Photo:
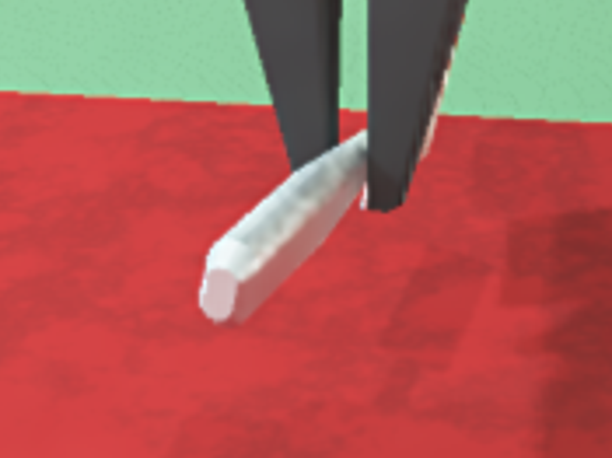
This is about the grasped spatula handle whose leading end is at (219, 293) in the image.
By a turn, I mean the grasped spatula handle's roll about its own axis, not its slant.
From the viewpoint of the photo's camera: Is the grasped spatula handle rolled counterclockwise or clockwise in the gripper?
Clockwise
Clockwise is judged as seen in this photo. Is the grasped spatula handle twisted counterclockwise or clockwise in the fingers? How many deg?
Clockwise, 14.6 degrees
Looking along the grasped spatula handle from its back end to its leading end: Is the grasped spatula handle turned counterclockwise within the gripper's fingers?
Yes
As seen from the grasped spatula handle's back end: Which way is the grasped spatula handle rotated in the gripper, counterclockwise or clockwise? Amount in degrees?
Counterclockwise, 14.6 degrees
